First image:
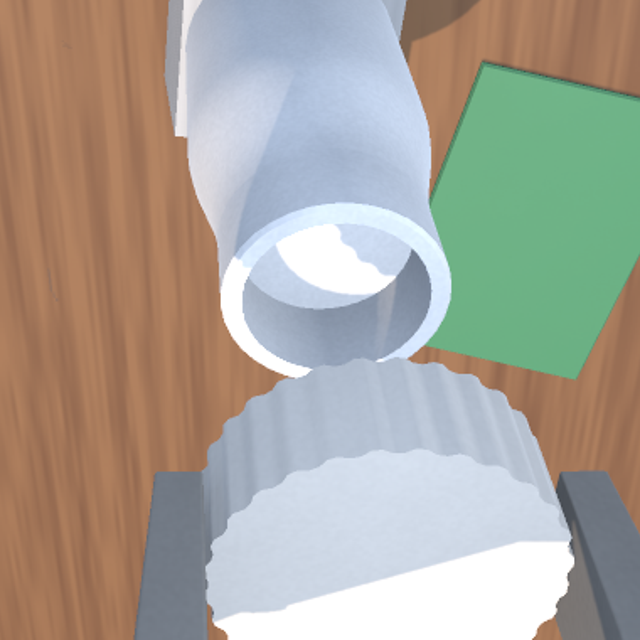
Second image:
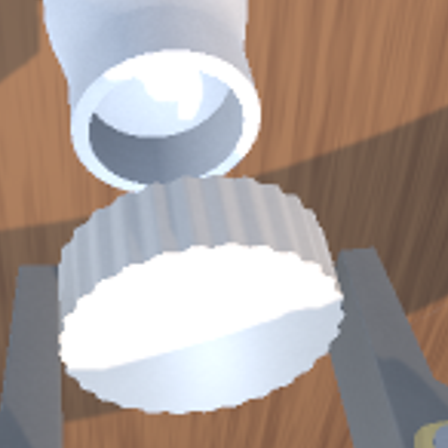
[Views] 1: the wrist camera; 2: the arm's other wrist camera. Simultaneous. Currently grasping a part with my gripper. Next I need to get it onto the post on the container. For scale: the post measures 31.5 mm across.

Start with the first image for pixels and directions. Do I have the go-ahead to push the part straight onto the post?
Yes. It's lined up and straight, so slide it straight on.
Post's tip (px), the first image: (336, 299)
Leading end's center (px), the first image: (369, 483)
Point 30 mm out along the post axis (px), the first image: (370, 480)
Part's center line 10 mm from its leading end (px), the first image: (384, 562)
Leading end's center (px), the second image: (191, 271)
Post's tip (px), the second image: (167, 129)
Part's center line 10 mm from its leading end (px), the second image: (201, 326)
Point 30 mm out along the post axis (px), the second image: (190, 268)
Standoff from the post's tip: 30.5 mm
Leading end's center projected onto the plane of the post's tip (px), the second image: (168, 129)
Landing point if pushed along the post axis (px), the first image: (335, 299)
